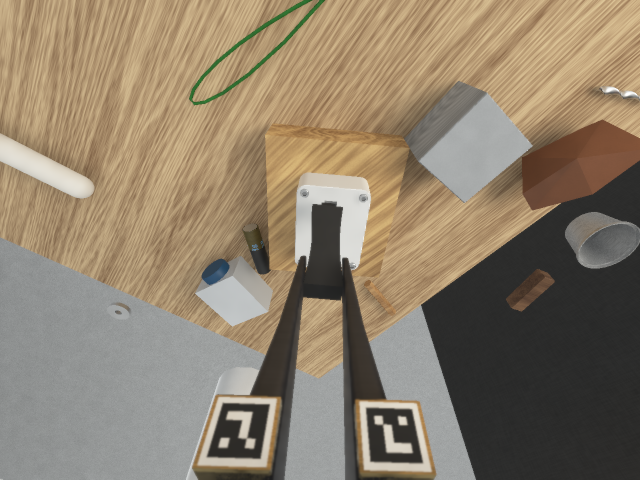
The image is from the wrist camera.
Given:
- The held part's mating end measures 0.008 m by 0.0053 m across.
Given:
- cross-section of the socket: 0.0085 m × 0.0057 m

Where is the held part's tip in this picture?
[327, 205]

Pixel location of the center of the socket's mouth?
[330, 204]

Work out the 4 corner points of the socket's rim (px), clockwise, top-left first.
[324, 200], [337, 201], [336, 209], [324, 208]

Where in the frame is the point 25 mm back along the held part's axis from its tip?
[325, 231]

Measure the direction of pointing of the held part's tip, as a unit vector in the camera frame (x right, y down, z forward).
[0.03, -0.69, 0.73]

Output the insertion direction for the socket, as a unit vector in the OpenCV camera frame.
[0.01, -0.57, 0.82]

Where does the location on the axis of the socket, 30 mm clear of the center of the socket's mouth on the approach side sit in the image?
[330, 228]

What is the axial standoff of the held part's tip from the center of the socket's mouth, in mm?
11

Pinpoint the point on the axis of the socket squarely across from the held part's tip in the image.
[330, 212]

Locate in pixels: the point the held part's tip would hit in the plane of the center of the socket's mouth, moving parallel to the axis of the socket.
[327, 197]

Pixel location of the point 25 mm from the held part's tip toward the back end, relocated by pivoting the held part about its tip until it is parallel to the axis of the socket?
[326, 226]

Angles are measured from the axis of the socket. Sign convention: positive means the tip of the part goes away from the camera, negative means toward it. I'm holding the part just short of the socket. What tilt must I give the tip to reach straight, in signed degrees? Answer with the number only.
8

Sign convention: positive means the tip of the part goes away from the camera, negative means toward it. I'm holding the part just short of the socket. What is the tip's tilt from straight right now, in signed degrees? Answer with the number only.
-8

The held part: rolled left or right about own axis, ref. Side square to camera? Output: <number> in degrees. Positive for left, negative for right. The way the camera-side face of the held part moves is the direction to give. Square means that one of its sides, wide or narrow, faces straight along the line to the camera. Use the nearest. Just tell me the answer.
-3

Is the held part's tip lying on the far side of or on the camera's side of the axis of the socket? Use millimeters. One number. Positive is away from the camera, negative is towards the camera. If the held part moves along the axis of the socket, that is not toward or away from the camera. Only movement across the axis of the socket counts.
-5

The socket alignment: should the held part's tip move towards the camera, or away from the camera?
Away

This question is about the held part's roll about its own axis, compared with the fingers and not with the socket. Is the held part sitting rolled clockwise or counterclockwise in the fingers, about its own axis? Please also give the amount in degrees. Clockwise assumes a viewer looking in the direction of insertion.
4° clockwise

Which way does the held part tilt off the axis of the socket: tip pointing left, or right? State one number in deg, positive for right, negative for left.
1
